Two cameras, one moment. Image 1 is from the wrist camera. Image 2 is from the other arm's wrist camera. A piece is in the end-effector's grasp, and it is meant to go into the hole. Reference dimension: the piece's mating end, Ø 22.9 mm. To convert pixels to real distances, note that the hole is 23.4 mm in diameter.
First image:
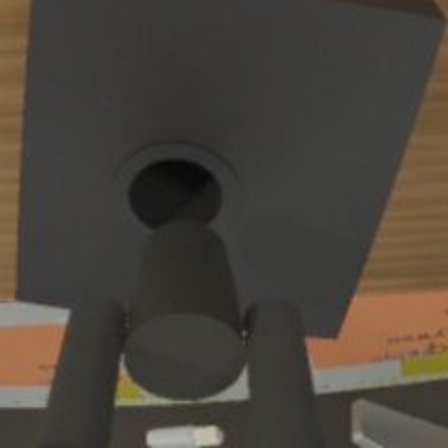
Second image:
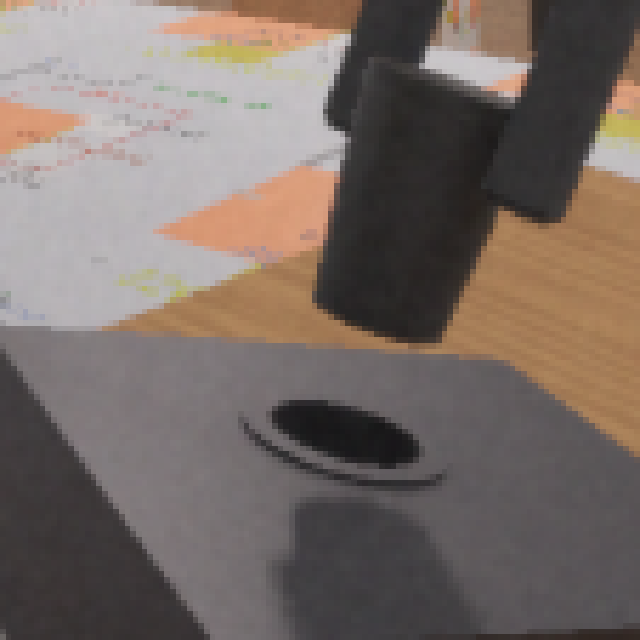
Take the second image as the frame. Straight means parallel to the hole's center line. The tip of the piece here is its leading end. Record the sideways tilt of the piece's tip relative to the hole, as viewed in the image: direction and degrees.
Left, 3°
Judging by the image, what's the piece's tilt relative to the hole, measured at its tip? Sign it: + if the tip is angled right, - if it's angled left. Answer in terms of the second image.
-3°
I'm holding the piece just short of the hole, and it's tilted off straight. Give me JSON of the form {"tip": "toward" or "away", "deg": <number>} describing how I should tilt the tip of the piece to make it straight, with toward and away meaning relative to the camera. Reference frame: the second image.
{"tip": "away", "deg": 2}
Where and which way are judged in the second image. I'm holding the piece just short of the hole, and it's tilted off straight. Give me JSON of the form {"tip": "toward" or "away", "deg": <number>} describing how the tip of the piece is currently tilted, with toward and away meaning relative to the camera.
{"tip": "toward", "deg": 2}
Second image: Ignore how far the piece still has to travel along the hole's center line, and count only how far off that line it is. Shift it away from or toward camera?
Away
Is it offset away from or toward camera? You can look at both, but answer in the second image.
Toward
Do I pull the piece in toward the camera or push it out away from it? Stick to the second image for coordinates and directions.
Push it out away from the camera, 3.7 mm.
